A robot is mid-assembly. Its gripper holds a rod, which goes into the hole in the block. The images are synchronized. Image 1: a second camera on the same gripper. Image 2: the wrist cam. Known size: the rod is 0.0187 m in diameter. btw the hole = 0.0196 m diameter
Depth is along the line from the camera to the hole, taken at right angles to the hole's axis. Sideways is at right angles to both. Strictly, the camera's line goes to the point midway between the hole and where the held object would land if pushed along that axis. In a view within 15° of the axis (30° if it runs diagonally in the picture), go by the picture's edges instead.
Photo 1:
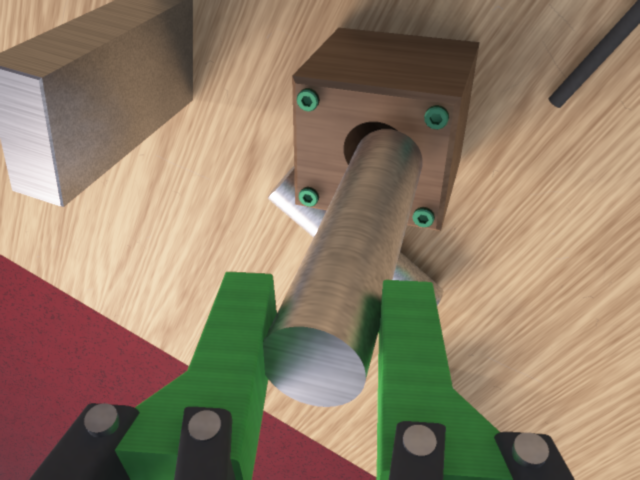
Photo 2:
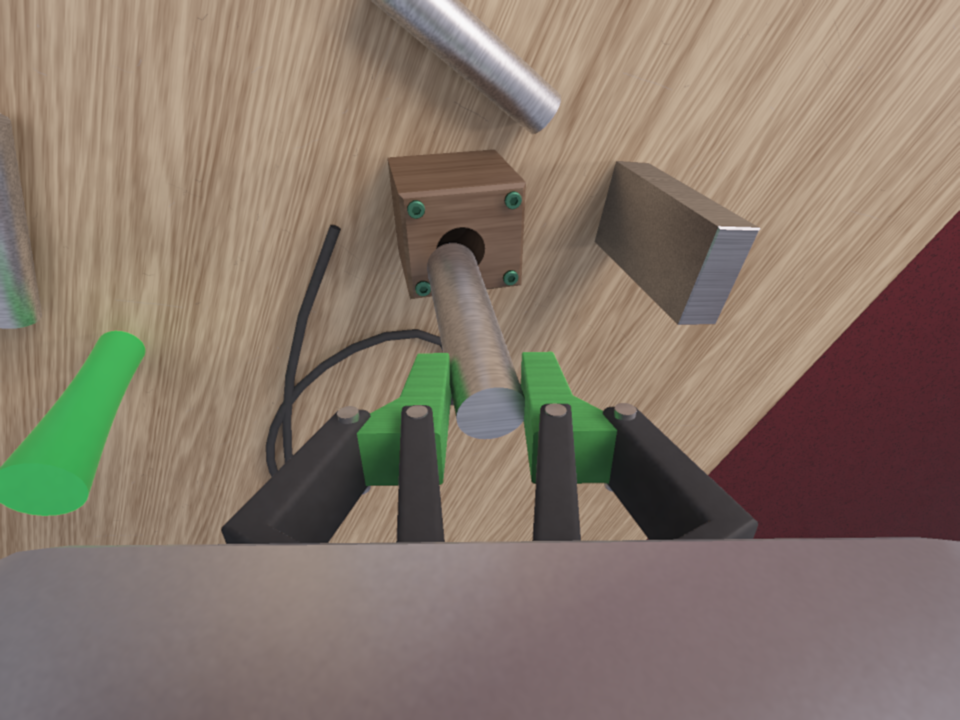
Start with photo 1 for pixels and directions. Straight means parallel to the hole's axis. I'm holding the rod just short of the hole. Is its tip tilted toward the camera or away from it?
Away from the camera.
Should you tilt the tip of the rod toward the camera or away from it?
toward
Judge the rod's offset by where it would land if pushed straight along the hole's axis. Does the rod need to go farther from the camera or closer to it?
Farther from the camera, by 3.7 mm.
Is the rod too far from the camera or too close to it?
Too close to the camera, by 3.7 mm.
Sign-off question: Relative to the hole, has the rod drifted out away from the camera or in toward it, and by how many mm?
In toward the camera, 3.7 mm
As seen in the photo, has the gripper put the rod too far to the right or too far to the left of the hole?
It has put it too far to the right.
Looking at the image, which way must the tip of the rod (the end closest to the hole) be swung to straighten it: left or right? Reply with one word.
right
